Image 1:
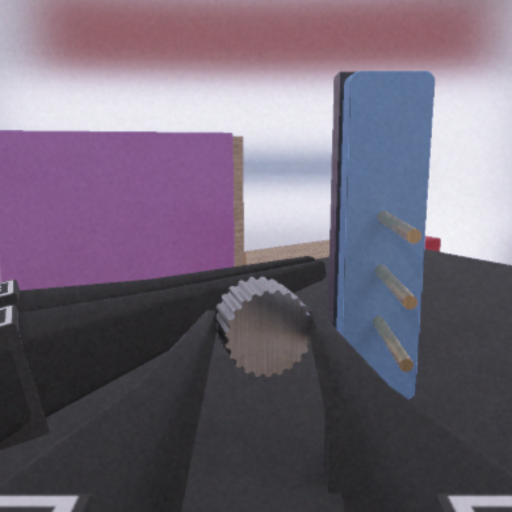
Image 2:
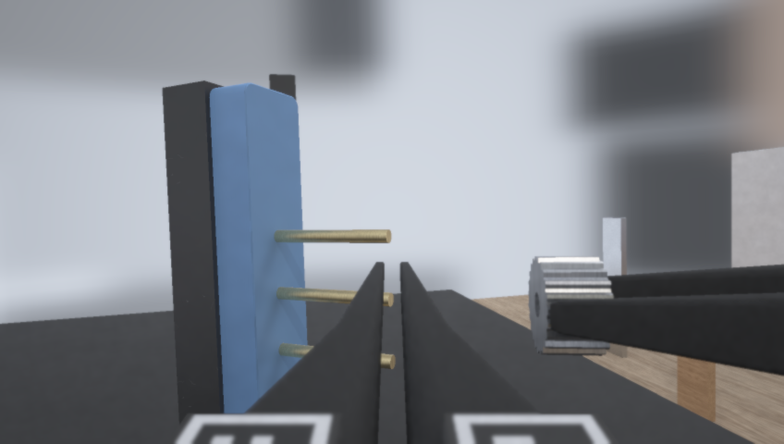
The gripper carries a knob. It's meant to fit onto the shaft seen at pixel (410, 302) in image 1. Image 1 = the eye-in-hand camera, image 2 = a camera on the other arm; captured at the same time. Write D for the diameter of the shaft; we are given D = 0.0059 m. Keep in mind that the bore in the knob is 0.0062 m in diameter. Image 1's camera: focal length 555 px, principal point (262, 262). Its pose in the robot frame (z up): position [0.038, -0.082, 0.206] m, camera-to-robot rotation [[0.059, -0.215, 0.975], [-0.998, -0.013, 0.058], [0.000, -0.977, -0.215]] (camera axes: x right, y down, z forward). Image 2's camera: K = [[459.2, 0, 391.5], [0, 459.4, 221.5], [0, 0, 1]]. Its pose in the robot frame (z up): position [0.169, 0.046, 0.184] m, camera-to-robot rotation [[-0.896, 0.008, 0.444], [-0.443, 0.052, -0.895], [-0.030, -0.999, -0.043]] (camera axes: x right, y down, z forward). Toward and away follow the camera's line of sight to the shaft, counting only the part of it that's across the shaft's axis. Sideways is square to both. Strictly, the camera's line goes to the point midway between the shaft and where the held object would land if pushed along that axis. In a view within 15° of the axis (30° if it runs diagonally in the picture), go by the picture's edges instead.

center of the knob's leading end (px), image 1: (255, 317)
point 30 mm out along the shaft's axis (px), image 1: (432, 326)
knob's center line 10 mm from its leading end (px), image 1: (265, 329)
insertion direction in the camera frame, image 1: [0.00, -0.21, 0.98]
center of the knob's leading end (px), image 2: (537, 304)
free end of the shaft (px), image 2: (390, 299)
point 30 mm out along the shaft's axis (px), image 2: (459, 303)
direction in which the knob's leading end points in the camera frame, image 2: [-0.99, 0.01, 0.11]
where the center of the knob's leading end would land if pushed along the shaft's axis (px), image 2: (309, 291)
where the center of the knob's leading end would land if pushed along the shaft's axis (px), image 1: (257, 265)

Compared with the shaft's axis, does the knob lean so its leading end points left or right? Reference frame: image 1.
left

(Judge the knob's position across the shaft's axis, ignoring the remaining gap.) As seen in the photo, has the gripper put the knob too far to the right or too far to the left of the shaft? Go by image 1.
It has put it too far to the left.

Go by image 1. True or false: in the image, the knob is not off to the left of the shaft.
False

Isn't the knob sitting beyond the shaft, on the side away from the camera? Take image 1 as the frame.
No

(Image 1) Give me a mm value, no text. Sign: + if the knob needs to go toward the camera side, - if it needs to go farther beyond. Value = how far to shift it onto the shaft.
-41.8

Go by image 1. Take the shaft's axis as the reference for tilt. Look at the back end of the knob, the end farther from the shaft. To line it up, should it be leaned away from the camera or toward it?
Toward it

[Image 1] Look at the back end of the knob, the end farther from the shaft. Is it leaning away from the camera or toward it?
Away
